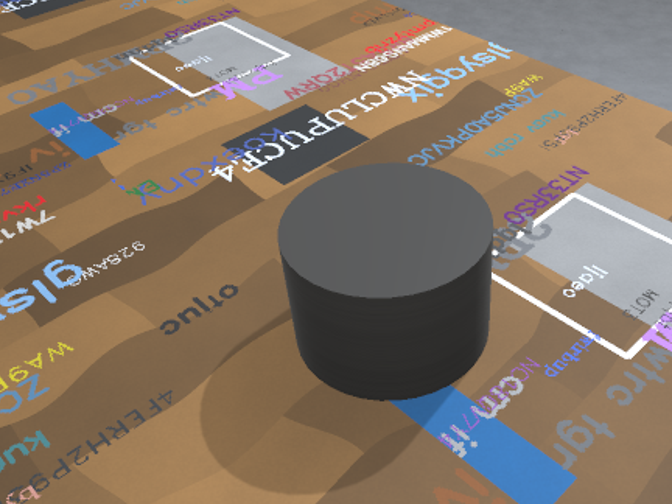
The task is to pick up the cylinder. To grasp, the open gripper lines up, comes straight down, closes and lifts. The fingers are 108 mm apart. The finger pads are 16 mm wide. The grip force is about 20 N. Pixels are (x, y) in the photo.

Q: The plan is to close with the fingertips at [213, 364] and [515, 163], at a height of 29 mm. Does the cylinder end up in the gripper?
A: Yes.
